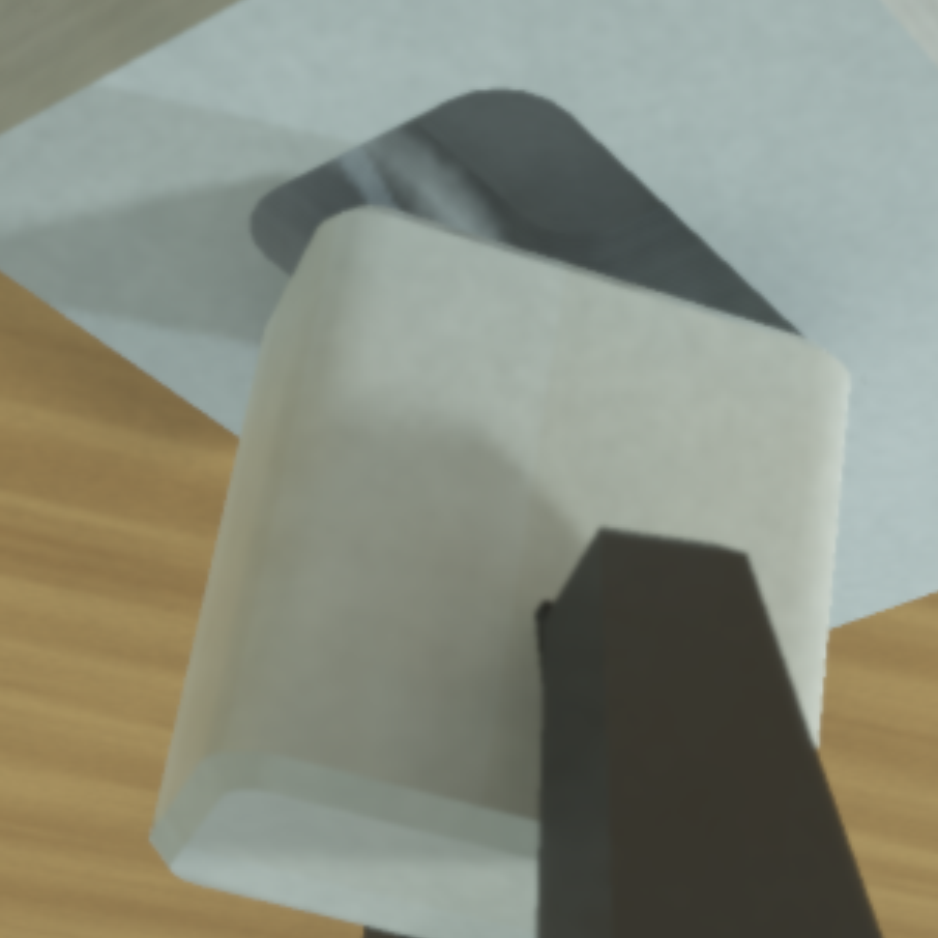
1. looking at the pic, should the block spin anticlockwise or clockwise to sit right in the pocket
clockwise
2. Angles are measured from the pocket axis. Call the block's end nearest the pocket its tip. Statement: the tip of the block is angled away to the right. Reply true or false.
true
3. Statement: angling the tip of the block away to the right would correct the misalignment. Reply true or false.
false
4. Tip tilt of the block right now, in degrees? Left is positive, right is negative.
-8°
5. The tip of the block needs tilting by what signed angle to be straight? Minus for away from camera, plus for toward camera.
-6°
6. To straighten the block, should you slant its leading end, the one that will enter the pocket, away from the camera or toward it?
away
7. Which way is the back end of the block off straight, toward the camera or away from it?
Away from the camera, by 6°.
